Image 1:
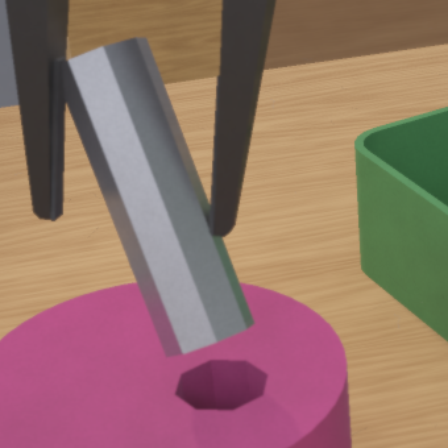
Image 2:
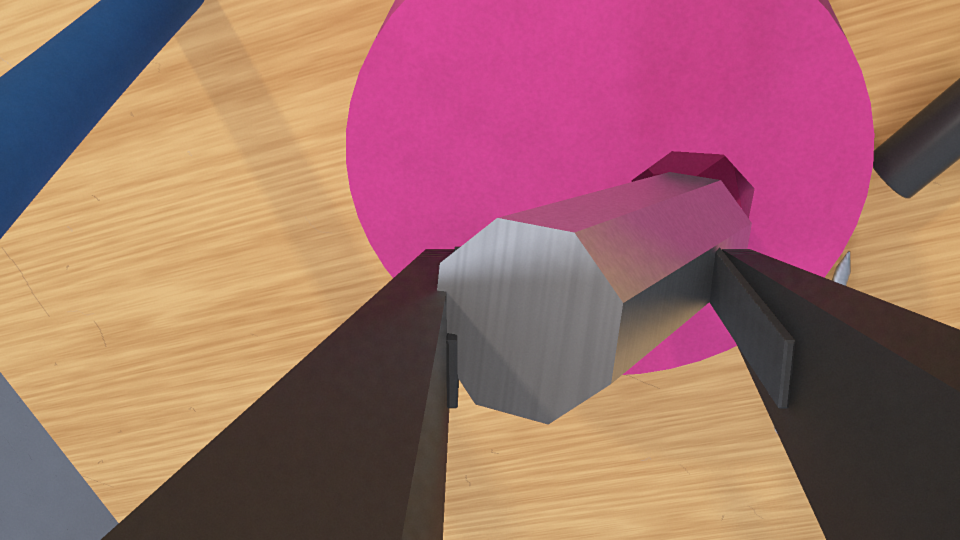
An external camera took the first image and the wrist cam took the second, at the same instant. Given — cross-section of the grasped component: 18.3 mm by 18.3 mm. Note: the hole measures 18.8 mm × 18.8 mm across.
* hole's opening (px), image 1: [221, 384]
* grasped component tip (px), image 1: [211, 340]
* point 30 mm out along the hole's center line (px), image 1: [207, 260]
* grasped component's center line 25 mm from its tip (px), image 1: [166, 226]
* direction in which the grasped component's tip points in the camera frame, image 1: [0.34, 0.92, 0.19]
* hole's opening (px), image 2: [689, 205]
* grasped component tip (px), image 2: [685, 237]
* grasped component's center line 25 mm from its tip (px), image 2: [636, 262]
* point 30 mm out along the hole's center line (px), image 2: [702, 324]
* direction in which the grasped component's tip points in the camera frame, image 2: [0.43, -0.16, 0.89]
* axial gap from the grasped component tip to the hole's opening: 11 mm
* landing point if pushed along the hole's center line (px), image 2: [681, 200]
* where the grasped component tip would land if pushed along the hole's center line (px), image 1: [216, 382]
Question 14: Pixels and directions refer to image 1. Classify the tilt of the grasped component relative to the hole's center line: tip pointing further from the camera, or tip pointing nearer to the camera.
nearer
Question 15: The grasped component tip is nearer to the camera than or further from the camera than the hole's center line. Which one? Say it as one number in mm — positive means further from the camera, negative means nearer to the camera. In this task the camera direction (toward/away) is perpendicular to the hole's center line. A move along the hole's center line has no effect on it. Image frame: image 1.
1
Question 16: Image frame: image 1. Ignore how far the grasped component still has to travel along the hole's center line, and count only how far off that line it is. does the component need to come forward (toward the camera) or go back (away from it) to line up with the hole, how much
forward, 1 mm
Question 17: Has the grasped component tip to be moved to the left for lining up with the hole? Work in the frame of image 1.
no
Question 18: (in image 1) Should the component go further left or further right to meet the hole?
right
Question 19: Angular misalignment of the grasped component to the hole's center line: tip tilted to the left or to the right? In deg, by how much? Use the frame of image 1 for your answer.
14 degrees right
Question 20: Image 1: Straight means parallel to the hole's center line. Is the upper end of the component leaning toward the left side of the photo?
Yes
